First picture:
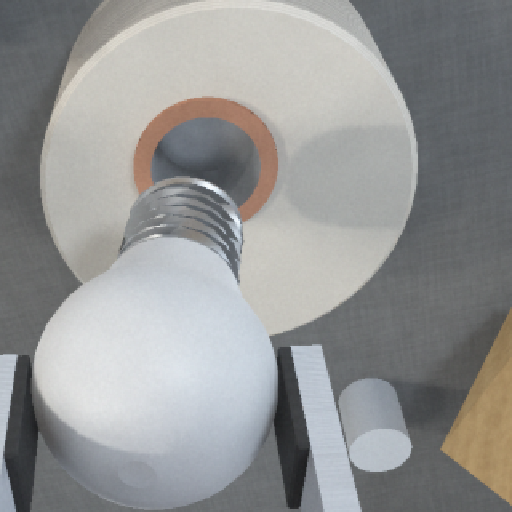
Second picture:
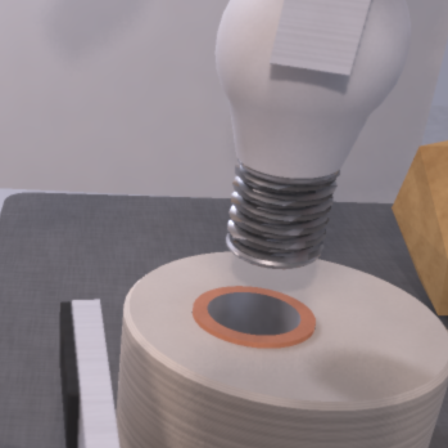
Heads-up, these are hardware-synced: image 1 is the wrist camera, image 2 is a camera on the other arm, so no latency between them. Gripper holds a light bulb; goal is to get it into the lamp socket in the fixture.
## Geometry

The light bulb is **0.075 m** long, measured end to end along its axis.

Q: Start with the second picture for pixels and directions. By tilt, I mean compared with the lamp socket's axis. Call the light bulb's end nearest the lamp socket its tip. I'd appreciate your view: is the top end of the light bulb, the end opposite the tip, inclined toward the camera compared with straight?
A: Yes
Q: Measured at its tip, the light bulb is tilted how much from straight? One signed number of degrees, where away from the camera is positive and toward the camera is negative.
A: +6°
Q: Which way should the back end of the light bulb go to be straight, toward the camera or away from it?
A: Away from the camera, by 6°.
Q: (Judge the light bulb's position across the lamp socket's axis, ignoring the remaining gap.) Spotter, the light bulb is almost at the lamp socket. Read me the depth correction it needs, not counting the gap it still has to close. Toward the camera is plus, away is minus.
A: -5 mm
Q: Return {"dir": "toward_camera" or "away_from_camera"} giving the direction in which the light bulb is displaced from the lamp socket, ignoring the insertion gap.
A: {"dir": "toward_camera"}
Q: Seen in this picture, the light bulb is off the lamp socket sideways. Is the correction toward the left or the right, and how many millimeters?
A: Toward the left, 2 mm
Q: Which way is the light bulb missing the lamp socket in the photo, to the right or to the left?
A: It's missing it to the right.
